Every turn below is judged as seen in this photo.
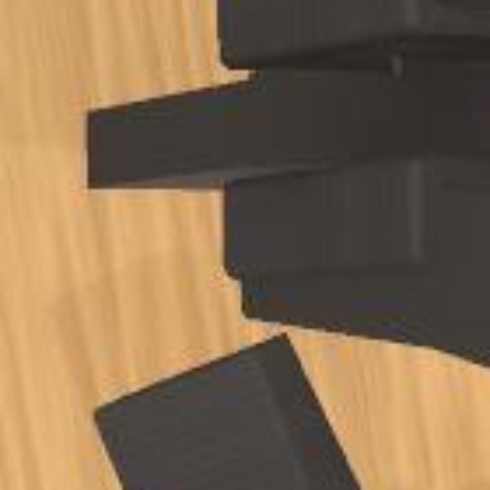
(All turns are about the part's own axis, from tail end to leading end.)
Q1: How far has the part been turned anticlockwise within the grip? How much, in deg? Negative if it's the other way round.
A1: 0.0
